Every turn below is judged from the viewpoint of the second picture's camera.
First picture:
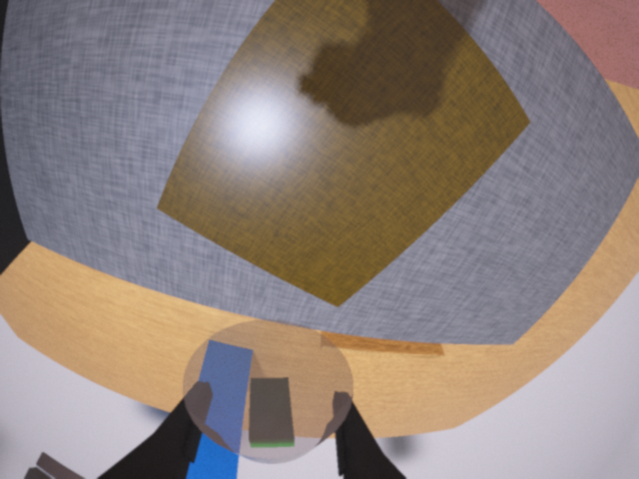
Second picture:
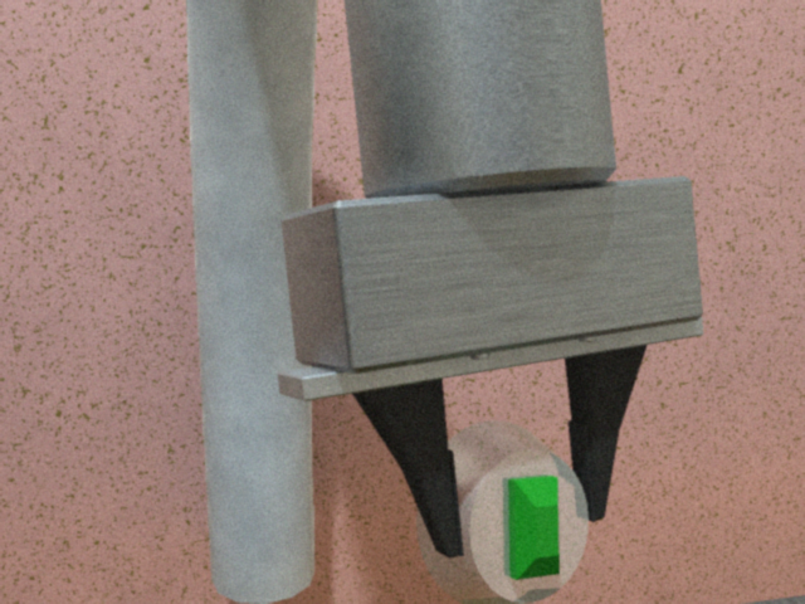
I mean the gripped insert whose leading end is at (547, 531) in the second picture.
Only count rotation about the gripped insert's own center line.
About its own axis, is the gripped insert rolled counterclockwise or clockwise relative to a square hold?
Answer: clockwise
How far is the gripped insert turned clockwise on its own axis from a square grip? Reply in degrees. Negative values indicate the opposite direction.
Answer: 7
